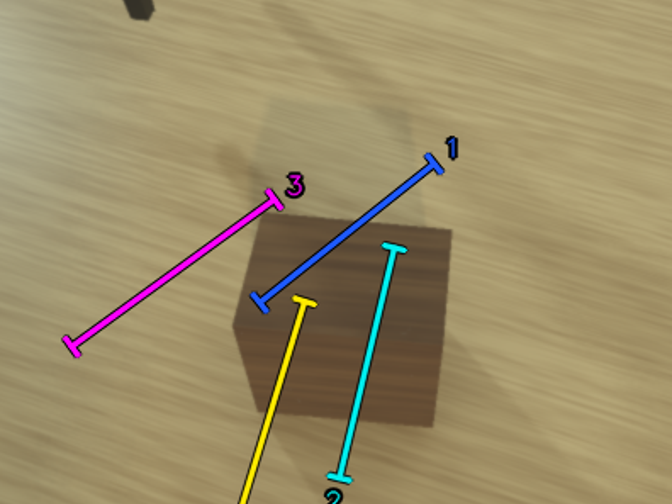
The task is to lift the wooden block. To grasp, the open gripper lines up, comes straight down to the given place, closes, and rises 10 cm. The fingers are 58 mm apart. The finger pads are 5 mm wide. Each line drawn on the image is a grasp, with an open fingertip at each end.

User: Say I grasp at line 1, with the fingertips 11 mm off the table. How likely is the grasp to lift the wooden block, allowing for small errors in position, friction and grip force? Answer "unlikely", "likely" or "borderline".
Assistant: unlikely
